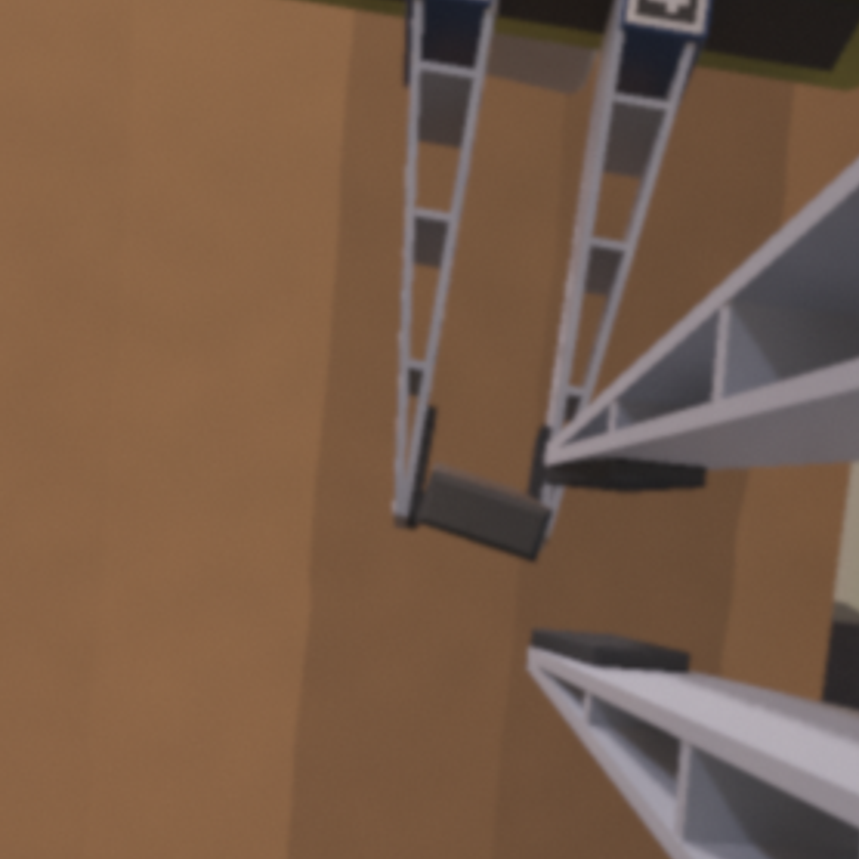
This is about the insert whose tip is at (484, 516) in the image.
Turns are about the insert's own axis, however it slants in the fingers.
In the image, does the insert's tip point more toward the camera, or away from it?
toward

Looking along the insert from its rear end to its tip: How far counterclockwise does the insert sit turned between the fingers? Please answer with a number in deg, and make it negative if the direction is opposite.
9

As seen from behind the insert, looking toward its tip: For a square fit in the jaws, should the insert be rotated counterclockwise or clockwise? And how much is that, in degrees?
clockwise, 9°

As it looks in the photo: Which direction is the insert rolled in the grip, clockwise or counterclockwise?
clockwise
